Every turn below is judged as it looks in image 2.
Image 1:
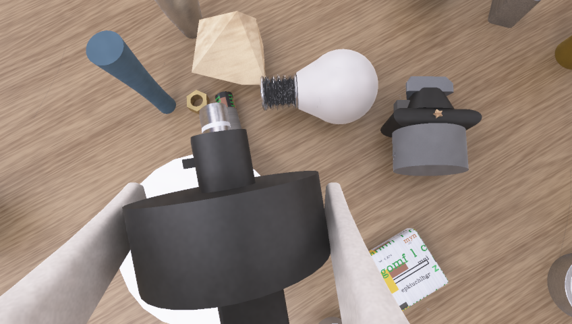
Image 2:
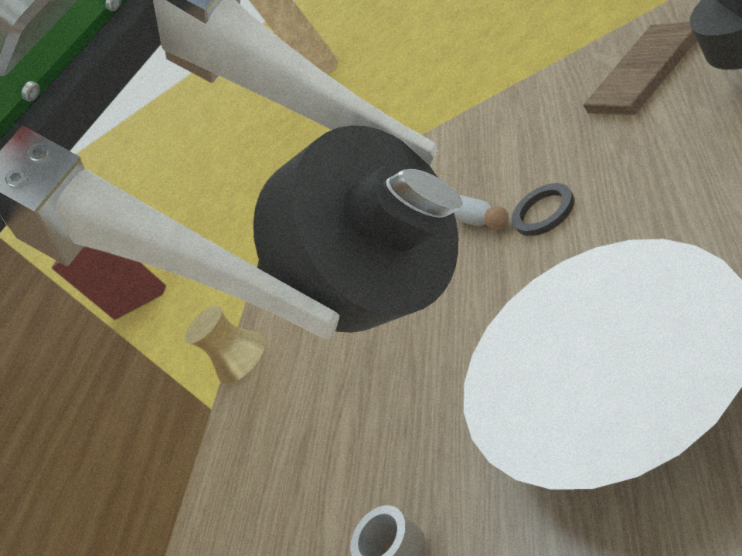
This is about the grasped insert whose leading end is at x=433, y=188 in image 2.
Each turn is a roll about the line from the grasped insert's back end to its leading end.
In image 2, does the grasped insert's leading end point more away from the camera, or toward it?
toward

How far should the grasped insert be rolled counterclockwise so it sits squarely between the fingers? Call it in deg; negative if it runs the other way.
-18
